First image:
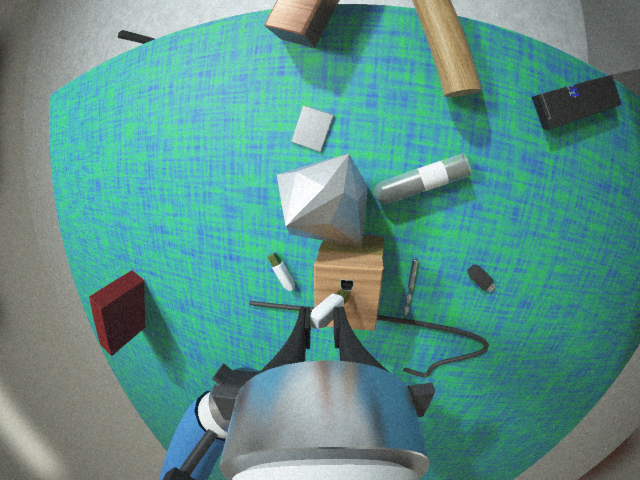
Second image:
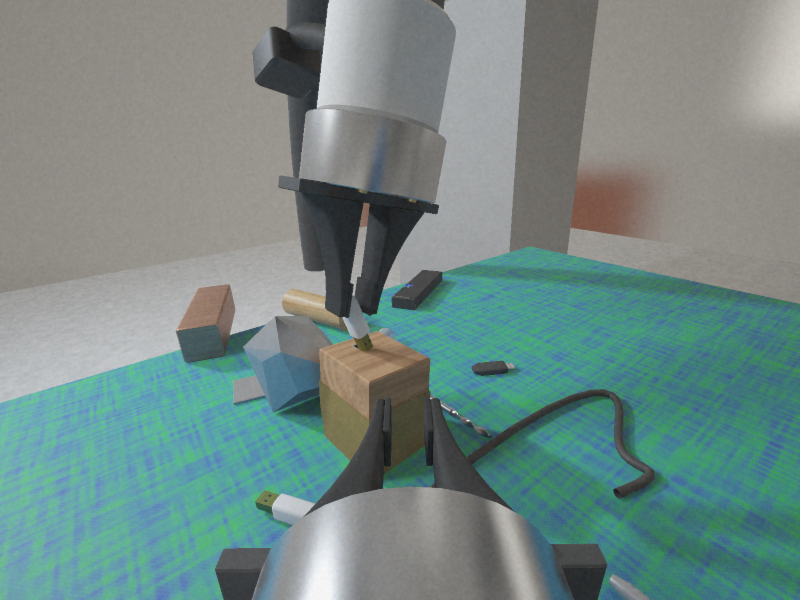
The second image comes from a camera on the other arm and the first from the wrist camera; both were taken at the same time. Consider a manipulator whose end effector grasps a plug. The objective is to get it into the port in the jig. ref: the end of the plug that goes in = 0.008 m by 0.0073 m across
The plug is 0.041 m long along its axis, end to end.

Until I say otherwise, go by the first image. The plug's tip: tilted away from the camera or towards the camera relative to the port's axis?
away
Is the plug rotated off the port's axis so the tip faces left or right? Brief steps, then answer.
Tip at (345,294)
30 mm back along its center line: (323,314)
If it were straight, that would be at (341,320)
The difference has a component of 18.3 px left
At about 1.65 px/mm, that's 18.3 / 1.65 = 11.1 mm
Its rear end leans asin(11.1 / 30) = 22° that way, so its tip points right
Answer: right
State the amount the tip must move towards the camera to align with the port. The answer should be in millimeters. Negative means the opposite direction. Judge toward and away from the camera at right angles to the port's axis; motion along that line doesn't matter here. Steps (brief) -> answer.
The first image: tip at (345,294), port at (346,285)
The second image: tip at (366,347), port at (361,346)
Let g be the gap along the axis, d the offset away from the first image's camera, and s the offset to the right in the first image
s ≈ -0.3 mm
In the first image it looks 6.9 mm out along the axis: 0.5 g + 0.87 d = 6.9
In the second image it looks -1.1 mm out along the axis: 0.9 g - 0.37 d + 0.22 s = -1.1
Solving: g = 1.7 mm, d = 6.9 mm
Answer: 6.9
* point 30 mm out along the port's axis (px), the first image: (343,309)
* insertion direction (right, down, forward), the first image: [0.16, -0.34, 0.93]
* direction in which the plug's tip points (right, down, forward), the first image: [0.51, -0.23, 0.83]
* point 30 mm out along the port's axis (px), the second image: (361,302)
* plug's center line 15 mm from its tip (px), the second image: (358,329)
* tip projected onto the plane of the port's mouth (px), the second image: (366,350)
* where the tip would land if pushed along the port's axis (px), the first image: (345,293)
